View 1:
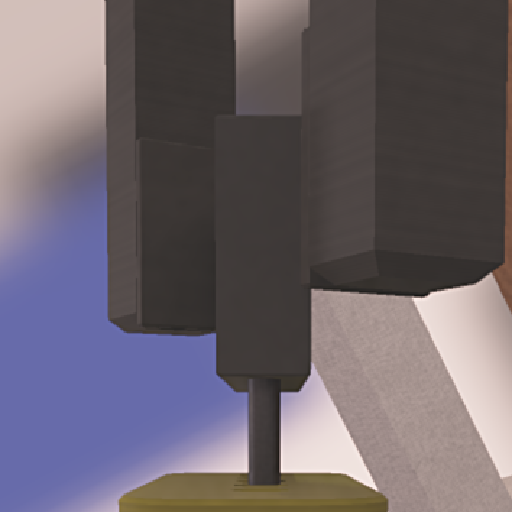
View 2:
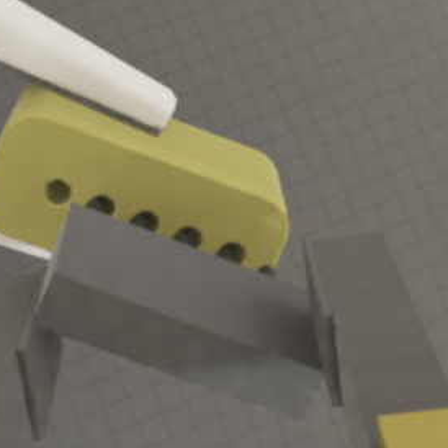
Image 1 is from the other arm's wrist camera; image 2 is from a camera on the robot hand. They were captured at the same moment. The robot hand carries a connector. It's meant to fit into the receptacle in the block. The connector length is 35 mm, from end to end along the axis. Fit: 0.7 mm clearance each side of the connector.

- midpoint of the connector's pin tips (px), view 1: [265, 476]
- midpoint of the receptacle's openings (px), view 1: [261, 481]
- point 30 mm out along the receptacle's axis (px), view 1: [260, 199]
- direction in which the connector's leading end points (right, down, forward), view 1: [0.00, 1.00, 0.07]
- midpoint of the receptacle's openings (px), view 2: [145, 225]
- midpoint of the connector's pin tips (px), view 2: [180, 241]
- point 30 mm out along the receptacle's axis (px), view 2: [138, 312]
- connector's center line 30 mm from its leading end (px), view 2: [180, 331]
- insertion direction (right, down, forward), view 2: [0.02, -0.27, 0.96]
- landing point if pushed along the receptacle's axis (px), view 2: [180, 240]
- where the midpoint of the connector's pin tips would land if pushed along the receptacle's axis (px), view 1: [265, 478]
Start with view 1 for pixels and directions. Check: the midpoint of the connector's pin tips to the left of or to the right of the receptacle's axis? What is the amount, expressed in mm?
right, 0.5 mm
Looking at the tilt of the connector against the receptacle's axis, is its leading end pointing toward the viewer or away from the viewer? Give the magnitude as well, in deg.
0°
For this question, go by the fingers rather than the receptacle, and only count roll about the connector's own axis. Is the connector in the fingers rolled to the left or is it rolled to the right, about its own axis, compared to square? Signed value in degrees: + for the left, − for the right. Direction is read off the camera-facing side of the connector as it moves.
30
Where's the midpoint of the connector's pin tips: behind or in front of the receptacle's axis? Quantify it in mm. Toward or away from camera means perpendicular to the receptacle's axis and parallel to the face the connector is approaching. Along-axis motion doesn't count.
behind, 6.7 mm
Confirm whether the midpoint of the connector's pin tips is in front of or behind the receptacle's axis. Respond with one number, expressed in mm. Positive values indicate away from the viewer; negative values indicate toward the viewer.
6.7
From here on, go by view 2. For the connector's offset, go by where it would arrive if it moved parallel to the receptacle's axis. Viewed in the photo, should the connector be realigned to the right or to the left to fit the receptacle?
Left
